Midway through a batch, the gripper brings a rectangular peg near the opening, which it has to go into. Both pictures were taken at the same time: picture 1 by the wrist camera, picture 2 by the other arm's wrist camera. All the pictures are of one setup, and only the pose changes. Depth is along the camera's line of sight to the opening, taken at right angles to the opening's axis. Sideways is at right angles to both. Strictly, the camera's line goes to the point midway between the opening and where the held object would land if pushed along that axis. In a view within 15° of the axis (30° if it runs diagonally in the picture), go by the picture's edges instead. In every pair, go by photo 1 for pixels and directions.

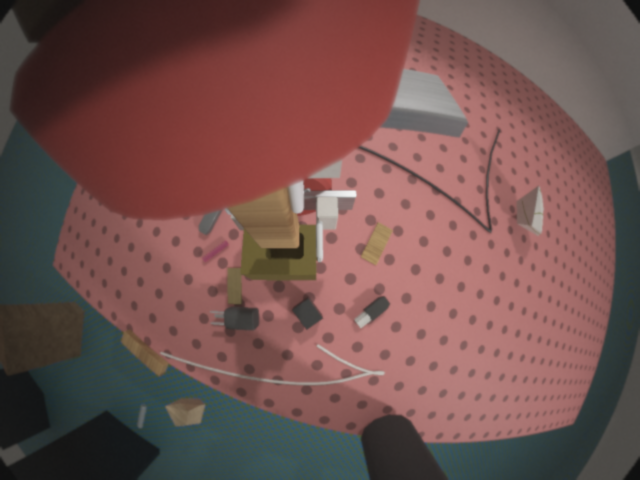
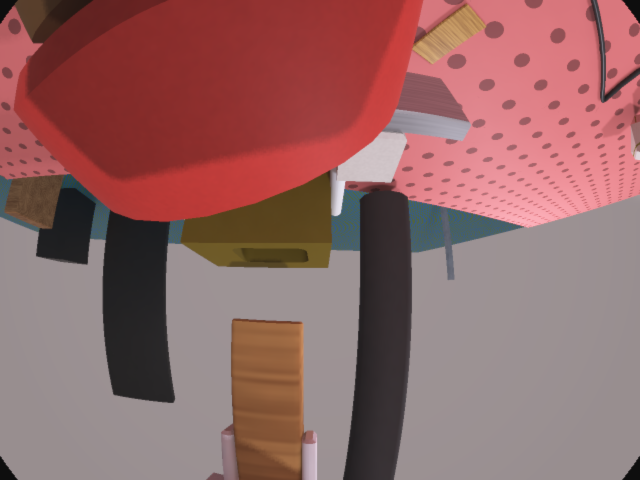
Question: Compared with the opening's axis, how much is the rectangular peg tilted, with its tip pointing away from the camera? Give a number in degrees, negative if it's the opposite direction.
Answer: 0

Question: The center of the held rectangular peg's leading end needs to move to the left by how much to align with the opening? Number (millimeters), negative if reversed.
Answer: 0.0

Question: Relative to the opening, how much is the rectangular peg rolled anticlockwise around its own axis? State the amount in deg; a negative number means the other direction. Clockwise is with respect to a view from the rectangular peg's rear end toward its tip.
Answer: 0
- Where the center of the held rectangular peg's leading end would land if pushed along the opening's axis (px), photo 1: (284, 245)
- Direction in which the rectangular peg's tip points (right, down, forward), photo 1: [-0.01, 0.28, 0.96]
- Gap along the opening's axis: 21.4 mm

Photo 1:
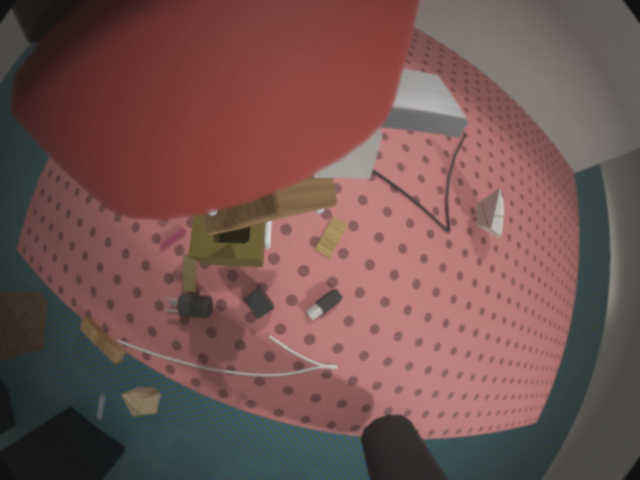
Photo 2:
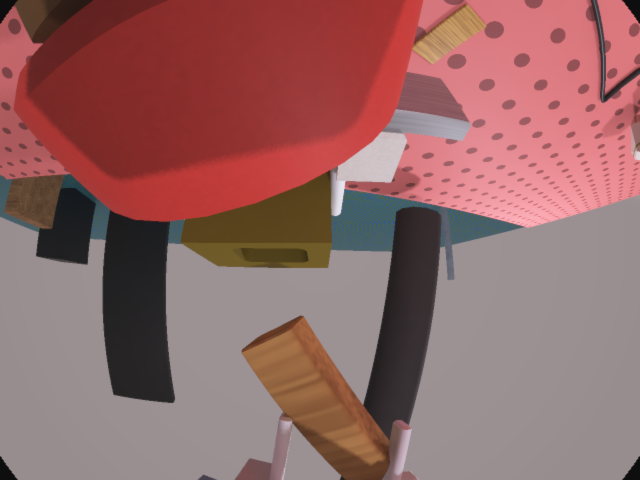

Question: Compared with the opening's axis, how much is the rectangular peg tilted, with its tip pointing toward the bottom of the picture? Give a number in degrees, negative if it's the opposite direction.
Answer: -10

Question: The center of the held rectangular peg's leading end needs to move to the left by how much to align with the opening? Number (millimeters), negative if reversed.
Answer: 0.5

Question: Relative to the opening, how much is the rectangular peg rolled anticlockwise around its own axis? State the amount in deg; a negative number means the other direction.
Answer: 19
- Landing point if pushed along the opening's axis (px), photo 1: (232, 232)
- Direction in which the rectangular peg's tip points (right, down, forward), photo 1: [-0.64, 0.05, 0.77]
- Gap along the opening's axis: 25.5 mm

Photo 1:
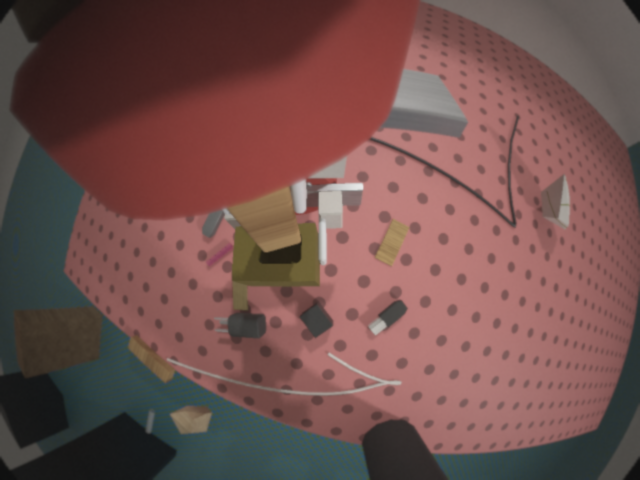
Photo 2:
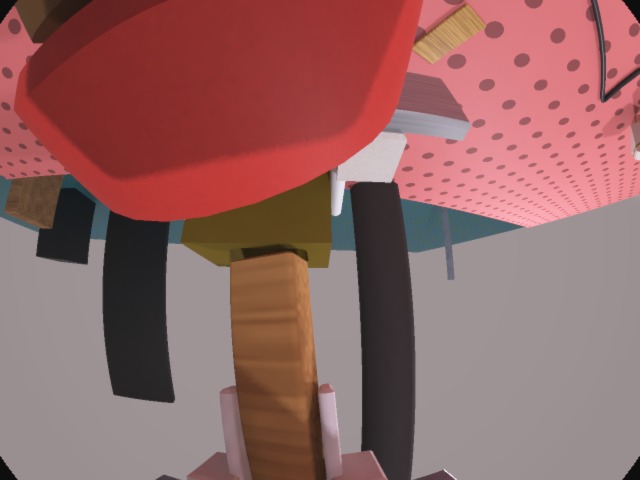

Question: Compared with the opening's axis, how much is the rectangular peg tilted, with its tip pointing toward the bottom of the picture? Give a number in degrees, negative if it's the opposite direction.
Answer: 0

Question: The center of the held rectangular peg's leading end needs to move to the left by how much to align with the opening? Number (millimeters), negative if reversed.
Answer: 0.4

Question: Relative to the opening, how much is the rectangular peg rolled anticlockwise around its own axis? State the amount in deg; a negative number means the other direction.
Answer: 16
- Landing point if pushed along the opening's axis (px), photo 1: (280, 237)
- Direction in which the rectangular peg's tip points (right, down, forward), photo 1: [-0.01, 0.28, 0.96]
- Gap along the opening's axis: 3.4 mm

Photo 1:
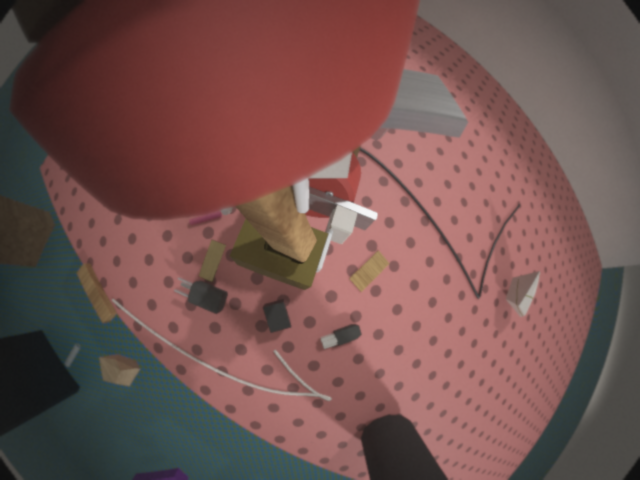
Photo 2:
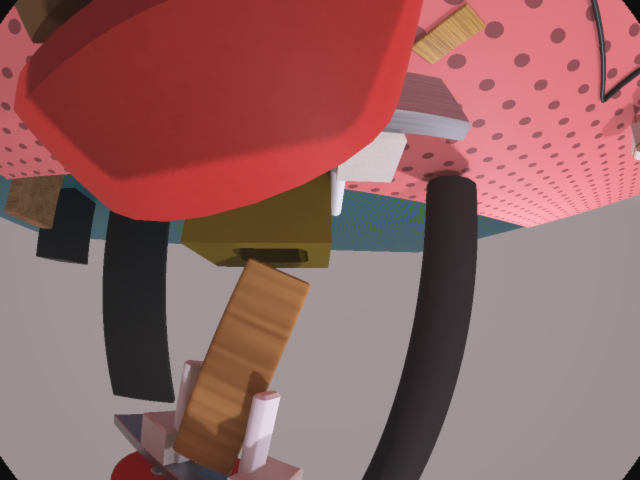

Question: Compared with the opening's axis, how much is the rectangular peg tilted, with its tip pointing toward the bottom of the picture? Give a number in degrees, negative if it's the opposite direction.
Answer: 8

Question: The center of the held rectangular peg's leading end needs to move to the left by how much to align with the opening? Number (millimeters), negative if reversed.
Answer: 2.7

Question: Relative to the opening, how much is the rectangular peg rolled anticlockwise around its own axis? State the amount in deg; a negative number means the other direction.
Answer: -9
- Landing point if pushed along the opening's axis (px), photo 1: (293, 246)
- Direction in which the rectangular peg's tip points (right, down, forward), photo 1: [0.17, 0.40, 0.90]
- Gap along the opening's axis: 5.9 mm

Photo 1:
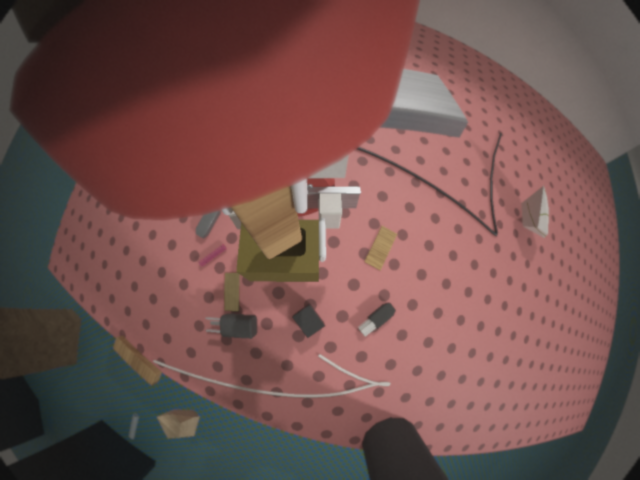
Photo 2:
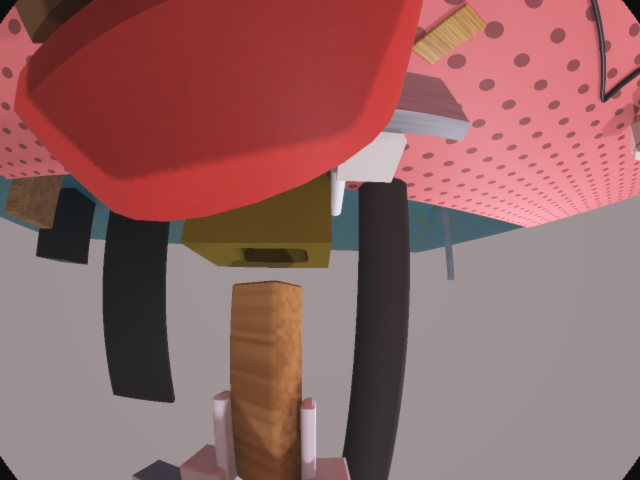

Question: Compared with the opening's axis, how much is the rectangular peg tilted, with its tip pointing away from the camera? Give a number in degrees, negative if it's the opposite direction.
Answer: 0

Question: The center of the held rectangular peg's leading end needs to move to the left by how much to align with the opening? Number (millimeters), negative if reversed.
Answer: -2.4

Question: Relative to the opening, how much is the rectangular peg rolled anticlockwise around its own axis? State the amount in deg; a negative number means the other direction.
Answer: 32
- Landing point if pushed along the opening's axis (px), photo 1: (281, 245)
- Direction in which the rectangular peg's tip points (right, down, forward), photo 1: [-0.01, 0.34, 0.94]
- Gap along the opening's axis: 9.6 mm

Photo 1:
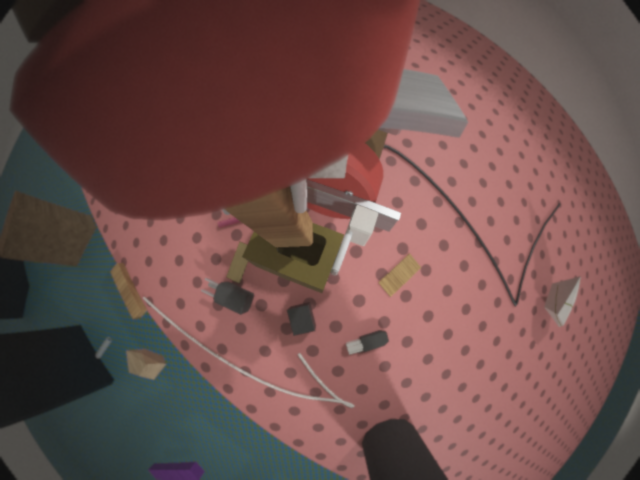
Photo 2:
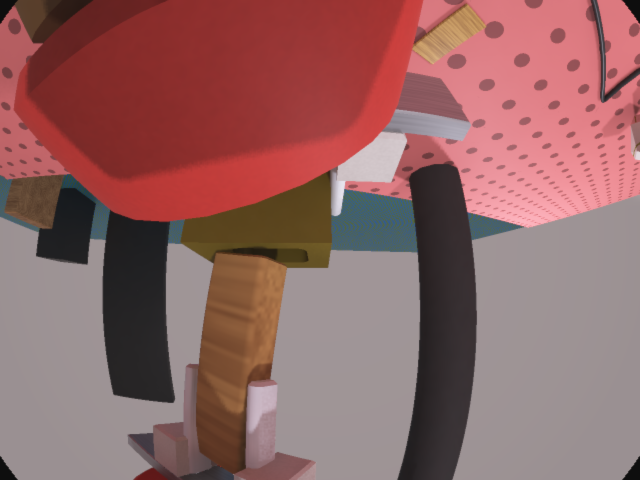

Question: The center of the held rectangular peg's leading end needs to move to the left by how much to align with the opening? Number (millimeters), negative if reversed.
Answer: -2.6

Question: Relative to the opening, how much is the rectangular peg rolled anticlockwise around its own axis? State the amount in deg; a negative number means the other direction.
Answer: 22
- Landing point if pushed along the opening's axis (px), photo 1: (293, 234)
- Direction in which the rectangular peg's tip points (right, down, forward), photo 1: [0.15, 0.26, 0.95]
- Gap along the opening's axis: 1.9 mm
